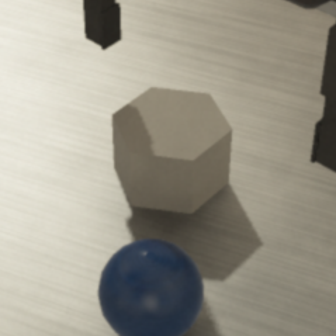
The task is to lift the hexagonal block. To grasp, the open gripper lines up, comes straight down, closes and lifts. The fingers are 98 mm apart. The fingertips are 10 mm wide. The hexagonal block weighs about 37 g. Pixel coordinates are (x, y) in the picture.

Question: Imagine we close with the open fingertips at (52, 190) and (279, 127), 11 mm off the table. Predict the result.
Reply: It's held firmly, and lifts cleanly.
